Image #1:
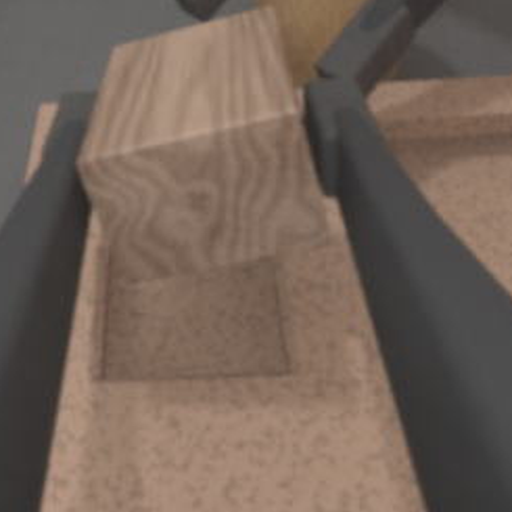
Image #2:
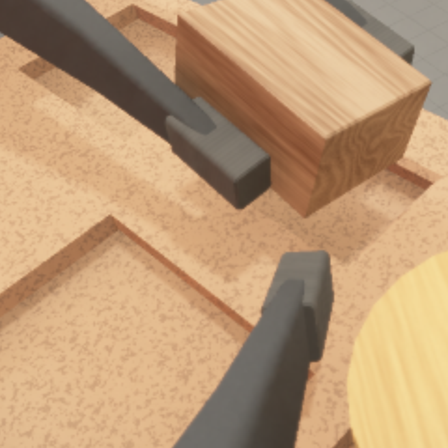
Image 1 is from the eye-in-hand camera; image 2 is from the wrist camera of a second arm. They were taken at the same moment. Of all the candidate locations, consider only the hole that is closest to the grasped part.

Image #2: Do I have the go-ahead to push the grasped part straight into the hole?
No. Tilt the grasped part's top 19° left and 5° away from the camera, pivoting on its leading end. Shift the grasped part 6.7 mm right and 4.6 mm away from the camera. Then push it straight in.
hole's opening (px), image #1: (189, 264)
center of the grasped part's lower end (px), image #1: (224, 187)
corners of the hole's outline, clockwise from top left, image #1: (111, 185), (261, 176), (289, 365), (99, 373)
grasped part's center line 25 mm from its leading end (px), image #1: (188, 74)
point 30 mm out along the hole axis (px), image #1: (180, 166)
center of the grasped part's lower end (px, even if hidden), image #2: (290, 130)
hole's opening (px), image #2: (326, 179)
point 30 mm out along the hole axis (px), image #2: (309, 94)
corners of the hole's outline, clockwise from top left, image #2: (224, 181), (311, 114), (433, 178), (345, 259)
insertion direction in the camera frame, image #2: [0.09, 0.66, 0.74]
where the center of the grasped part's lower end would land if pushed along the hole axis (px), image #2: (305, 196)
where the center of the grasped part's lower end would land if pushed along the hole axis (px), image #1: (227, 263)
